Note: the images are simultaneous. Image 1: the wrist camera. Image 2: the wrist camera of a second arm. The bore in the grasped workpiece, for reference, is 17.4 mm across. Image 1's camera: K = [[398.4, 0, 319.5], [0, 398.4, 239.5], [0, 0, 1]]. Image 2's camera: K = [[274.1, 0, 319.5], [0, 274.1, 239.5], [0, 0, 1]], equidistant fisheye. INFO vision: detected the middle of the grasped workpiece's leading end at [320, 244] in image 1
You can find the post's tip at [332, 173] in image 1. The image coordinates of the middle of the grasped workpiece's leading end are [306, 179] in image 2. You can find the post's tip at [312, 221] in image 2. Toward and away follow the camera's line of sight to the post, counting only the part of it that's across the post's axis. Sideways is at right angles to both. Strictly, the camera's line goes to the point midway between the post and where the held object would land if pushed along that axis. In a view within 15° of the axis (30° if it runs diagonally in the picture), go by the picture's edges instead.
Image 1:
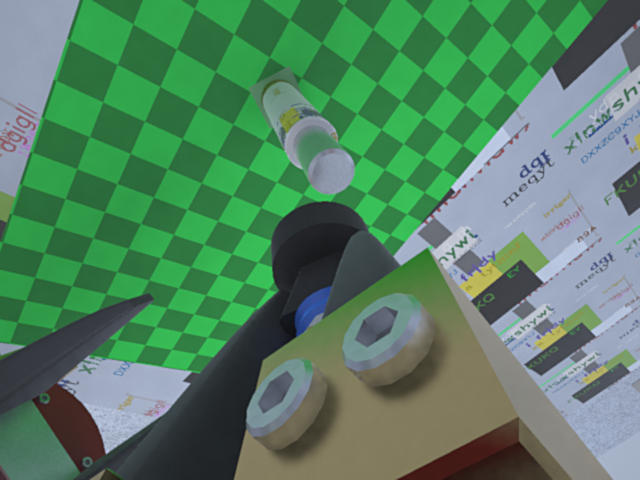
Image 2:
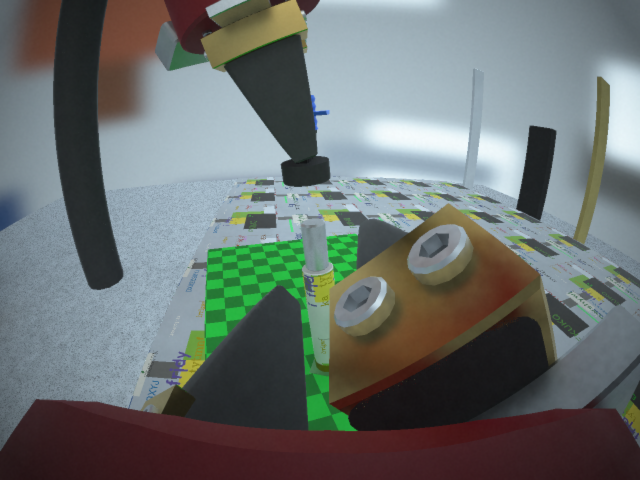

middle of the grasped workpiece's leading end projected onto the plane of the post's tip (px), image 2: [312, 228]

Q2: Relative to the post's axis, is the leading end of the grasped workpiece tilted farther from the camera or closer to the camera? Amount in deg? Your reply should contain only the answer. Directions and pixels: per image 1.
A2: closer, 1 degree
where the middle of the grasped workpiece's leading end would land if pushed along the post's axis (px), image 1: [300, 200]
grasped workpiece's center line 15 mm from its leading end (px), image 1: [328, 279]
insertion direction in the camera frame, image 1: [-0.22, -0.49, 0.84]
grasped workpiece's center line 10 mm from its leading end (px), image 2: [304, 162]
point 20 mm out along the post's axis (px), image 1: [349, 197]

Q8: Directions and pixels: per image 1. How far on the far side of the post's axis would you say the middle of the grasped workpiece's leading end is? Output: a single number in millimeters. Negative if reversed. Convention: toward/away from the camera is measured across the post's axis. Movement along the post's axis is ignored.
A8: 2.7
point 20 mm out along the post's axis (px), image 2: [309, 191]
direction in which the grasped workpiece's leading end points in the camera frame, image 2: [0.09, 0.88, 0.47]

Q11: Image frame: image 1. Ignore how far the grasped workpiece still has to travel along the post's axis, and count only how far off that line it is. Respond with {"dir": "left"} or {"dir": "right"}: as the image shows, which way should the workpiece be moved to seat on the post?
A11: {"dir": "right"}

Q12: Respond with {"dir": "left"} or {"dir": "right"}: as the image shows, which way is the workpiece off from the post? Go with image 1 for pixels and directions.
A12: {"dir": "left"}
